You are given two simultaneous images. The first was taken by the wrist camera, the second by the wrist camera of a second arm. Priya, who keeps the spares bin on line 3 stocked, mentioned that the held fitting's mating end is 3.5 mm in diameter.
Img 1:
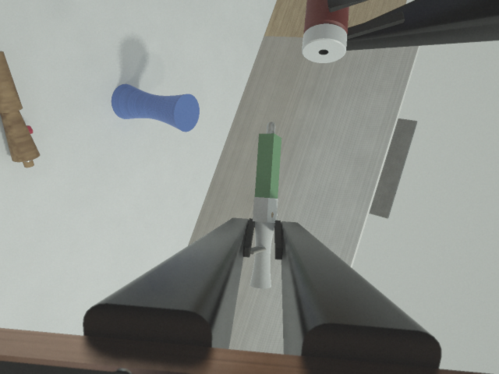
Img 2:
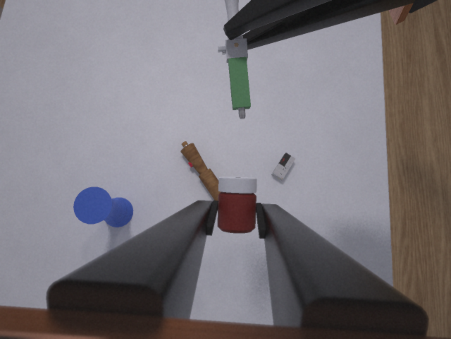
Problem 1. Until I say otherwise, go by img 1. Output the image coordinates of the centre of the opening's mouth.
(323, 52)
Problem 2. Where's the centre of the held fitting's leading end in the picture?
(271, 122)
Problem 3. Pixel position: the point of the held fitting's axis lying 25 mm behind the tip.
(267, 184)
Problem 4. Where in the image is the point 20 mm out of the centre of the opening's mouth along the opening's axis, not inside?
(319, 99)
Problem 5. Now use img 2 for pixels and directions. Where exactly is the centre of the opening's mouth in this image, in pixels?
(237, 177)
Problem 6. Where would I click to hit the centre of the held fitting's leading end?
(242, 118)
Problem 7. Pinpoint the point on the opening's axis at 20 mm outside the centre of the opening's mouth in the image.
(239, 133)
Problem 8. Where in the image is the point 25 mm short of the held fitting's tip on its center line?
(238, 70)
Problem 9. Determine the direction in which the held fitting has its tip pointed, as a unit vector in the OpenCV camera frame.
[0.09, 1.00, -0.01]
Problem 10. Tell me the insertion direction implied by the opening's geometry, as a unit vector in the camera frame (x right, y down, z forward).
[-0.03, 1.00, 0.00]
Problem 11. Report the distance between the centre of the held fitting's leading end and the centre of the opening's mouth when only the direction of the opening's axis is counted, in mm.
30.0
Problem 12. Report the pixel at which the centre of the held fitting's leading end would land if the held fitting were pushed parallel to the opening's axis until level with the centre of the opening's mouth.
(240, 176)
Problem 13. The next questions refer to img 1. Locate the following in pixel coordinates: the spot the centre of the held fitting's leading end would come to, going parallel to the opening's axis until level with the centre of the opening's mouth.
(278, 54)
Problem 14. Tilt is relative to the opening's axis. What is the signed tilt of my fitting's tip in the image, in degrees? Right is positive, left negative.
-1.9°
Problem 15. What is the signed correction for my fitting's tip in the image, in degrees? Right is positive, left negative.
1.9°
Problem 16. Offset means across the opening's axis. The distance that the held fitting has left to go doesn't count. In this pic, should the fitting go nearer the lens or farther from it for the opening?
Nearer
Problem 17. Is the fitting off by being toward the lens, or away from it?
Away from the lens, 3.1 mm.
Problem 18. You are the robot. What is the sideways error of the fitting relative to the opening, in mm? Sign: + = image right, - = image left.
-18.1 mm
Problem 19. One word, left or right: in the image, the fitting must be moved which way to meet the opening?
right
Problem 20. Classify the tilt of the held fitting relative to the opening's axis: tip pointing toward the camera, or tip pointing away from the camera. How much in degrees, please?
6.8 deg toward
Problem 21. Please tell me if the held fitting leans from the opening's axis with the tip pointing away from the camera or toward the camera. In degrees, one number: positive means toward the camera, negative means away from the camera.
6.8
